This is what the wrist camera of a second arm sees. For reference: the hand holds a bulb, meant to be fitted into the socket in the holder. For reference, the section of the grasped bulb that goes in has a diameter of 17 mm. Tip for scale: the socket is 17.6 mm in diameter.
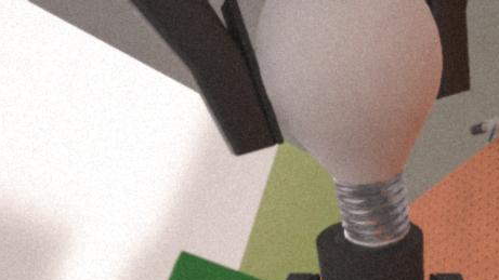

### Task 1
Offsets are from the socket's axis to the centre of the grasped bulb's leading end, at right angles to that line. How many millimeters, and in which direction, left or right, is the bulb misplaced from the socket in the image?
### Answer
2 mm, right

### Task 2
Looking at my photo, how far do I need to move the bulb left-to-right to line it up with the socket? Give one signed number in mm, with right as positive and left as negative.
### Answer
-2 mm

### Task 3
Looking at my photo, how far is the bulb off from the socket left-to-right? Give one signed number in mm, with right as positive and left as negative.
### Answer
+2 mm

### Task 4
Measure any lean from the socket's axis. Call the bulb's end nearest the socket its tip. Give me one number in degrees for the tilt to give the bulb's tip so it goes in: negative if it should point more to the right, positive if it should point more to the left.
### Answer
+4°

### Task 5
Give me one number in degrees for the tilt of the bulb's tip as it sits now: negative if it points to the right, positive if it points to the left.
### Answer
-4°

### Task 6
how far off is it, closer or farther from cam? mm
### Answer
closer, 4 mm

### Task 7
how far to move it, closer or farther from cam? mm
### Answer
farther, 4 mm

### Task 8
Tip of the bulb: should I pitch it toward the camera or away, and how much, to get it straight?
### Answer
Toward, 9°

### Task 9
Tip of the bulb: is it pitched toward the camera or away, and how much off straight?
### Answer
Away, 9°

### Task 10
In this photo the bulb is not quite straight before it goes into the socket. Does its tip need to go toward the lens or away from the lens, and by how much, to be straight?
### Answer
Toward the lens, 9°
